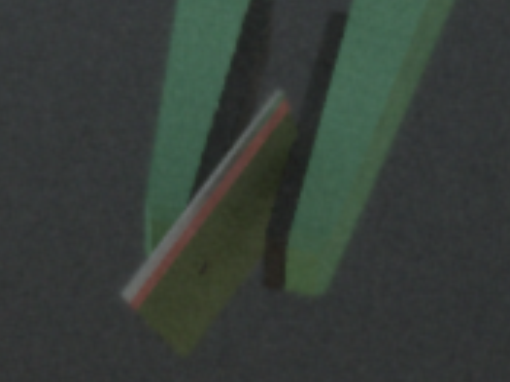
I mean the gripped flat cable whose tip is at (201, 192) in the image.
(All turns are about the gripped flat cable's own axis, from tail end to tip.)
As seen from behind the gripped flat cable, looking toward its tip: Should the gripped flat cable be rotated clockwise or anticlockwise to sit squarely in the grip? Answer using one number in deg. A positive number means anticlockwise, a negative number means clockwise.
-24
